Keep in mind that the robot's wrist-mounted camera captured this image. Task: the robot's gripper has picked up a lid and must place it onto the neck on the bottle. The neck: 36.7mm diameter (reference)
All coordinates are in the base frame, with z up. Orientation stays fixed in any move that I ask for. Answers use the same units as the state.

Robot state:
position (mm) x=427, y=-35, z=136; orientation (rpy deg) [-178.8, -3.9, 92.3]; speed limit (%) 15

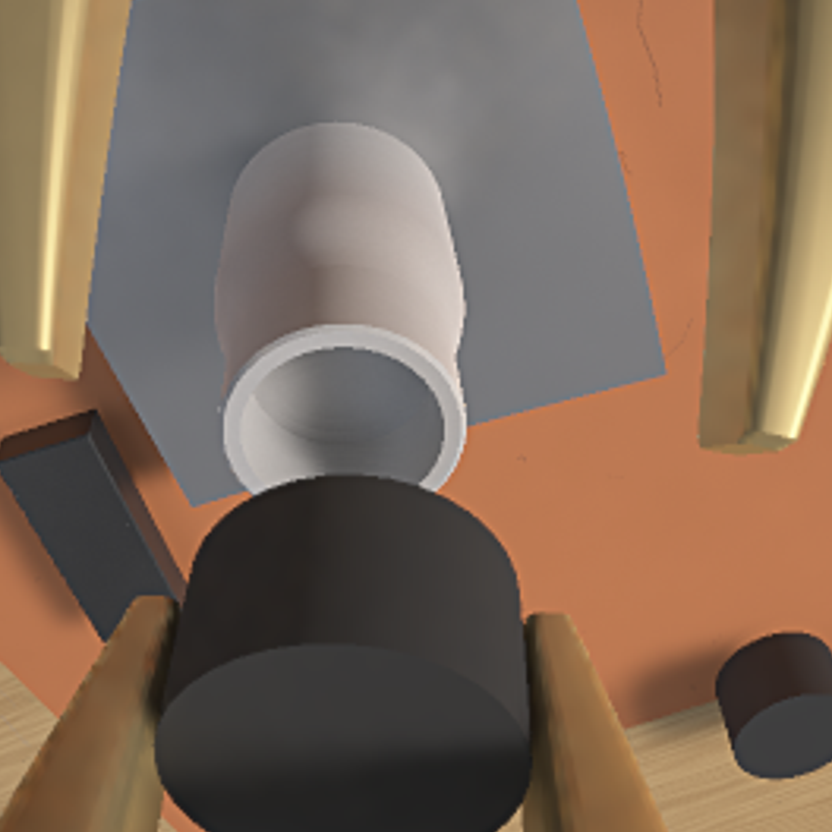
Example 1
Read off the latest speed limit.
15%
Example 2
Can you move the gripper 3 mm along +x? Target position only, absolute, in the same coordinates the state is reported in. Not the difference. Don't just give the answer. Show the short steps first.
Now at x=427, y=-35, z=136
Move by x=3, y=0, z=0
x: 427 + 3 = 430
y: -35 + 0 = -35
z: 136 + 0 = 136
=> x=430, y=-35, z=136
